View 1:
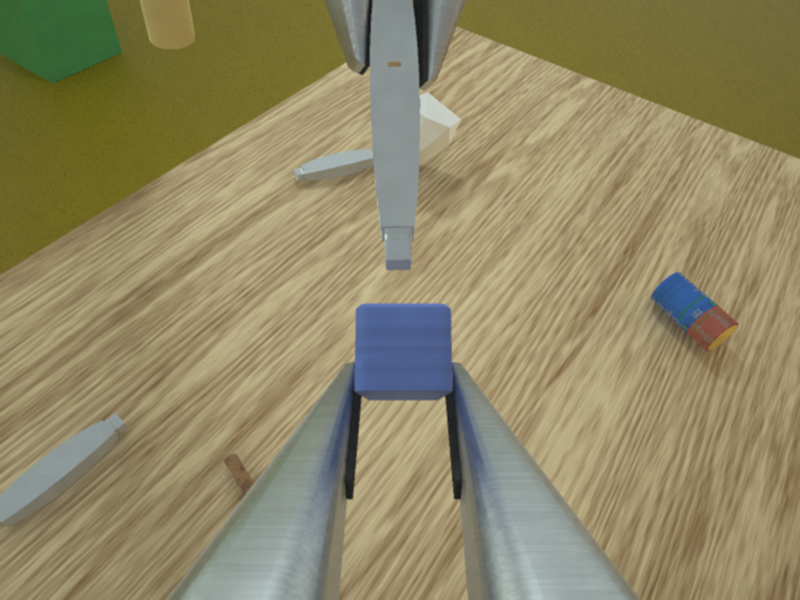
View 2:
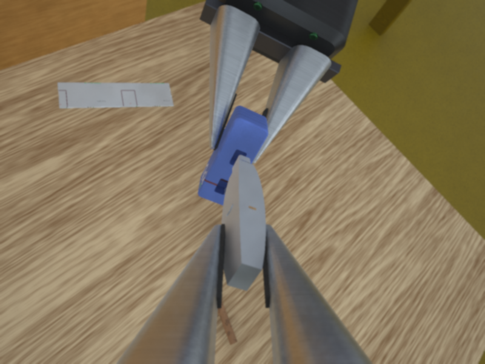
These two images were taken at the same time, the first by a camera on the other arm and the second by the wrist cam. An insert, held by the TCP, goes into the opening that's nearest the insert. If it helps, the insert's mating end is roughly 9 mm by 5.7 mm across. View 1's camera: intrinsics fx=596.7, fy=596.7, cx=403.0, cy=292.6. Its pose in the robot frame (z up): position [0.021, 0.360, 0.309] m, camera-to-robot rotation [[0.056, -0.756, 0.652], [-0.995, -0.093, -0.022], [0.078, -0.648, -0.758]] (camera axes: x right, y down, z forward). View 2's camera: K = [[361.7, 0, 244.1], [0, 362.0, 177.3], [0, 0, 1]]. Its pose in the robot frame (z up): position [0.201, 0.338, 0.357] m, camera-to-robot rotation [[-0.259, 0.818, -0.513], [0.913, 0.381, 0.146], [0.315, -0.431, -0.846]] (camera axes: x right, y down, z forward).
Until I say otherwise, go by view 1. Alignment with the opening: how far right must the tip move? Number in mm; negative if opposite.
0
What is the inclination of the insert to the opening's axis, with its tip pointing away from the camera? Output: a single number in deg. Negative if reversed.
0
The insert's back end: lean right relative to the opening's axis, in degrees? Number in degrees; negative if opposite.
-1
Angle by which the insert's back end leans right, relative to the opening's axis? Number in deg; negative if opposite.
-1
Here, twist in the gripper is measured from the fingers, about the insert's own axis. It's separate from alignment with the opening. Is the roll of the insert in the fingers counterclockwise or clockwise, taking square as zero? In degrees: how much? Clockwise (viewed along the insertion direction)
clockwise, 25 degrees
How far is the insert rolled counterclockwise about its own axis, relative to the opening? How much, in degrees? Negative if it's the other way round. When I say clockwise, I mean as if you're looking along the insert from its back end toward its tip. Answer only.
1
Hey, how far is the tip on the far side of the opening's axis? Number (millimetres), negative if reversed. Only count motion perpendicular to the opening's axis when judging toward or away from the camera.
-4
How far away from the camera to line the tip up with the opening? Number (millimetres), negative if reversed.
4
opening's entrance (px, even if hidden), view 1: [397, 320]
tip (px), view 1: [398, 265]
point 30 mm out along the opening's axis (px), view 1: [397, 190]
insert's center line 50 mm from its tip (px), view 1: [393, 56]
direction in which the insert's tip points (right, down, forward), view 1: [0.03, 0.98, -0.21]
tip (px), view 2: [241, 163]
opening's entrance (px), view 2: [237, 158]
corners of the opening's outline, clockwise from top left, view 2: [236, 148], [247, 153], [239, 168], [228, 163]
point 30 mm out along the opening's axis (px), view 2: [236, 193]
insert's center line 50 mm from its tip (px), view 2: [243, 237]
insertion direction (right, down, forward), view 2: [0.00, -0.55, 0.84]
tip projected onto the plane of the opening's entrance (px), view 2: [241, 151]
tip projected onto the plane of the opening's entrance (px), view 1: [398, 317]
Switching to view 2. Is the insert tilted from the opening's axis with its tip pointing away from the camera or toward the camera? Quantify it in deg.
toward, 1 degree
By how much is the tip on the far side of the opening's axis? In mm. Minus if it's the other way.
-4
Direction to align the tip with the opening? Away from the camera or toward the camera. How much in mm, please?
away, 4 mm
